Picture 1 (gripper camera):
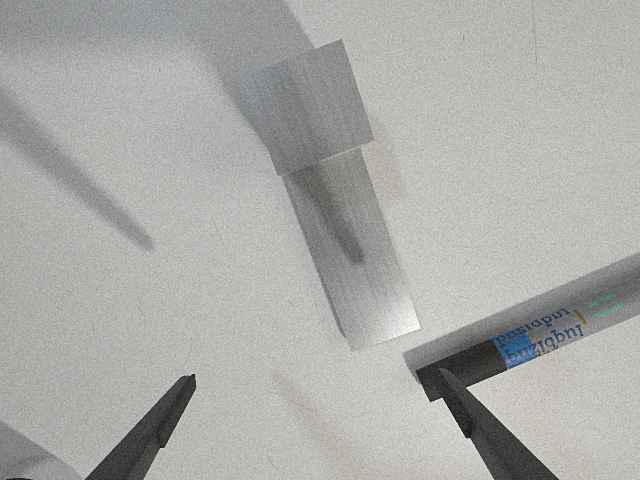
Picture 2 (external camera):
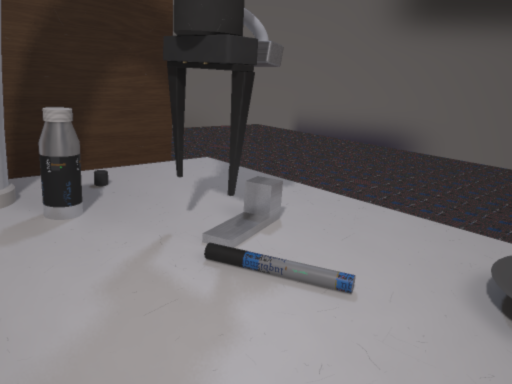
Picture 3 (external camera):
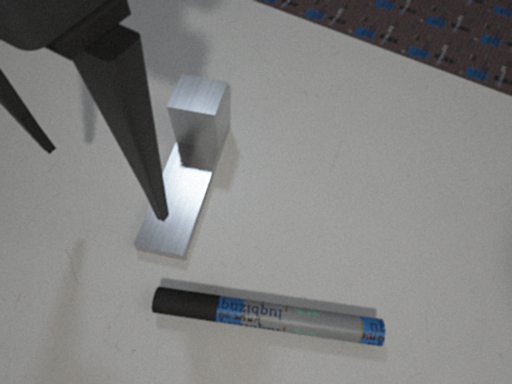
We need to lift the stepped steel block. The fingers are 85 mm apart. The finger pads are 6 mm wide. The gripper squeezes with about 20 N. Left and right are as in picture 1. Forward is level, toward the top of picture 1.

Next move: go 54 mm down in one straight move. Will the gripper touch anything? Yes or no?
Yes
